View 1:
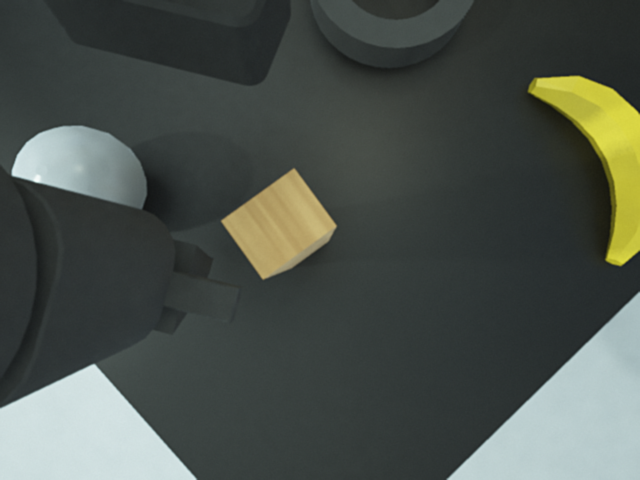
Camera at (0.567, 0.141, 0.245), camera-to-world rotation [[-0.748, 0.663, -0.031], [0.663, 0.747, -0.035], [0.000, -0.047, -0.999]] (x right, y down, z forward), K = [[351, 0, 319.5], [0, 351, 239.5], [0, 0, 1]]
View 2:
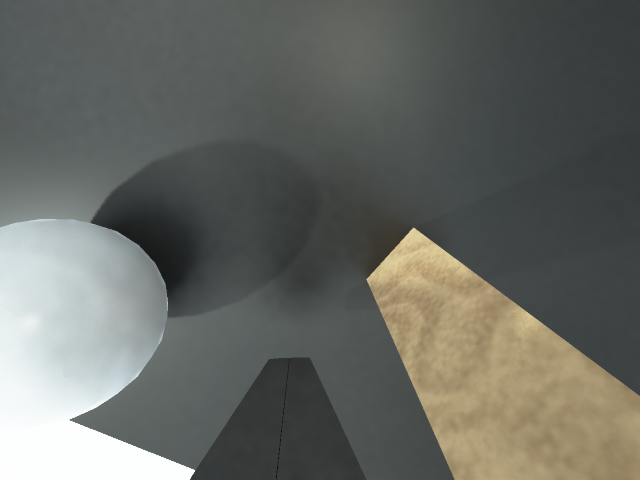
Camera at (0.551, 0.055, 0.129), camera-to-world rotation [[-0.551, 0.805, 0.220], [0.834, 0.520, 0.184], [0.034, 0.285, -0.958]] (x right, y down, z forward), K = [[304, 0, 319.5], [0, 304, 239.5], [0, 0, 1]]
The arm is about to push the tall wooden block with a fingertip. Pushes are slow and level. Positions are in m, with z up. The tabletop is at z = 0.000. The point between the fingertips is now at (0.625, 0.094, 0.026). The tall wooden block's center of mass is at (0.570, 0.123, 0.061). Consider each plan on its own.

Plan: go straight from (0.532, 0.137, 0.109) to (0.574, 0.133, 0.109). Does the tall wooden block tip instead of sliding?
Yes

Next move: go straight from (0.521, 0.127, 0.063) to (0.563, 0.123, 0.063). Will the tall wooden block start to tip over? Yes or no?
Yes

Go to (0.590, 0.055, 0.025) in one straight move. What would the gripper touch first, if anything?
Nothing

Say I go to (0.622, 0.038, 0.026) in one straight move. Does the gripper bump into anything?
Yes.
